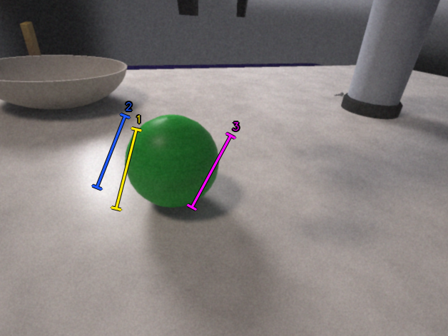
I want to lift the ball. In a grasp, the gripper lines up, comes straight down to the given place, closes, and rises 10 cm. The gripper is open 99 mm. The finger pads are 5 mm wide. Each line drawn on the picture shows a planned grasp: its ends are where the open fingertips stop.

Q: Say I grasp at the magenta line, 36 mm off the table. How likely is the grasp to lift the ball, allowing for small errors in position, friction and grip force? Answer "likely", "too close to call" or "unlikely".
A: unlikely
